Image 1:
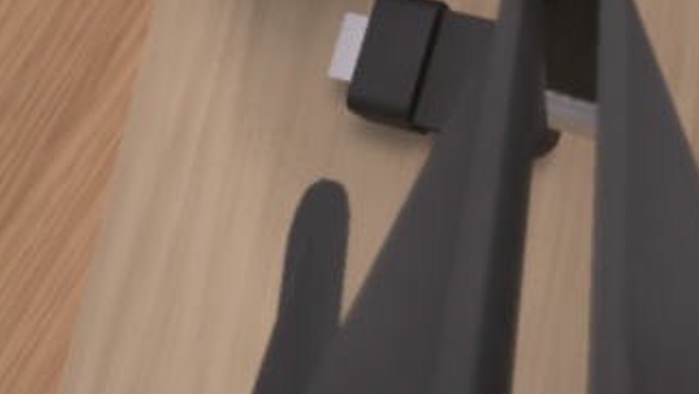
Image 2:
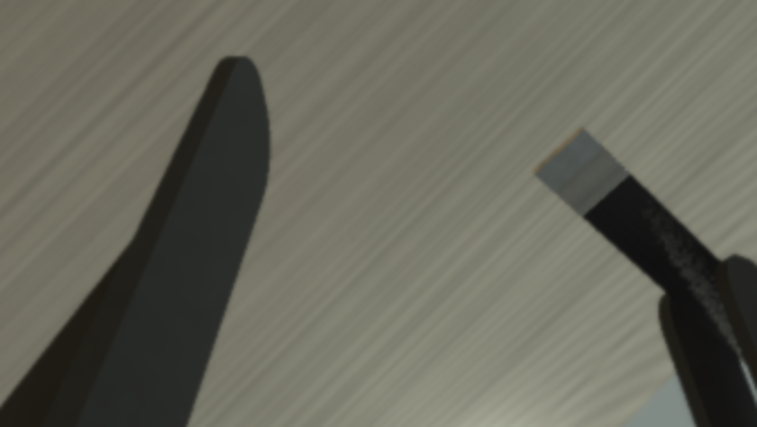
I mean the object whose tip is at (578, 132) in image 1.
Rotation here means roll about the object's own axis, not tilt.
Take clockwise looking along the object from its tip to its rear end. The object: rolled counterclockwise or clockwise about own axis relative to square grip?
counterclockwise
